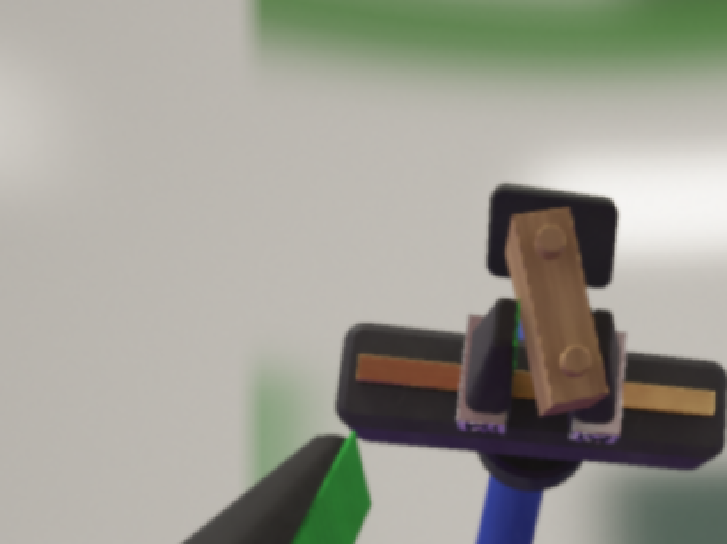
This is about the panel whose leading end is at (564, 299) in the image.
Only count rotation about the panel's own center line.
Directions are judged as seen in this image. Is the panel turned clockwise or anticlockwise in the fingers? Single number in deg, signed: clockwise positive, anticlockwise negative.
-17

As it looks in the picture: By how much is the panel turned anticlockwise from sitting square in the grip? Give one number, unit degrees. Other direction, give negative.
17

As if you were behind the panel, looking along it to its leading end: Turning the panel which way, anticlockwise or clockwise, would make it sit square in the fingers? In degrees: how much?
anticlockwise, 17 deg
